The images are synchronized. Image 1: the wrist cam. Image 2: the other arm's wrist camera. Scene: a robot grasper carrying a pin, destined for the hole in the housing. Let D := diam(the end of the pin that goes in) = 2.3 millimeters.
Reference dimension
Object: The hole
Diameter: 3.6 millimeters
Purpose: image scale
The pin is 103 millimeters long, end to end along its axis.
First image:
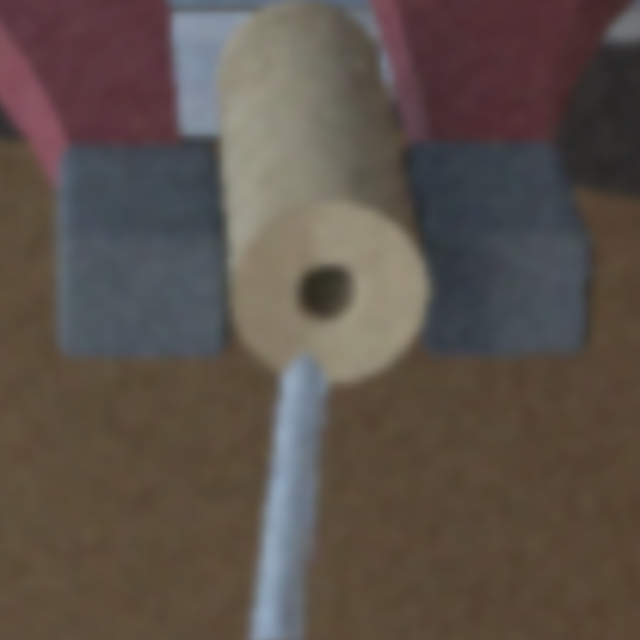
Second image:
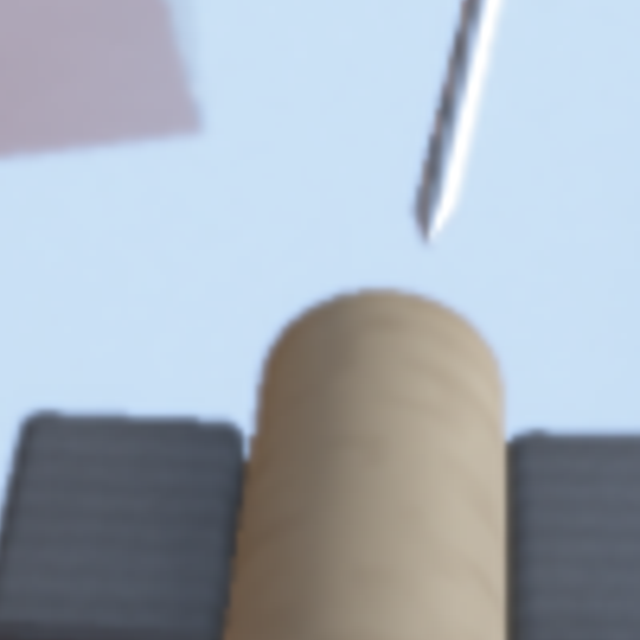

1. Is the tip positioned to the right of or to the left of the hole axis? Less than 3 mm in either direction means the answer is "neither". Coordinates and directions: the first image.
neither
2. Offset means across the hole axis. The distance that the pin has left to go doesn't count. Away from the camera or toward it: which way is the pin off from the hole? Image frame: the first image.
toward
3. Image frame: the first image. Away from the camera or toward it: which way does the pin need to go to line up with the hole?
away
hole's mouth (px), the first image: (329, 294)
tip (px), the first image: (307, 354)
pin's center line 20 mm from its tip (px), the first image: (291, 509)
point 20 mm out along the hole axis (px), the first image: (348, 434)
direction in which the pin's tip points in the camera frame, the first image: [0.10, -0.39, 0.92]
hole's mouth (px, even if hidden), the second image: (380, 394)
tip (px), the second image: (427, 243)
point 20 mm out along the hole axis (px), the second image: (393, 196)
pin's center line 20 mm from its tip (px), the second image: (465, 74)
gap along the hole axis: 12.3 mm
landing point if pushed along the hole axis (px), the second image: (422, 370)
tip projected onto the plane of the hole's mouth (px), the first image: (298, 271)
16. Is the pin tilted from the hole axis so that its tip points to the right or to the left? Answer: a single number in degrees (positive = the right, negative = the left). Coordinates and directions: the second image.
-5
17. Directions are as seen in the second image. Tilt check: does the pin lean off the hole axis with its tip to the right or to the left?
left
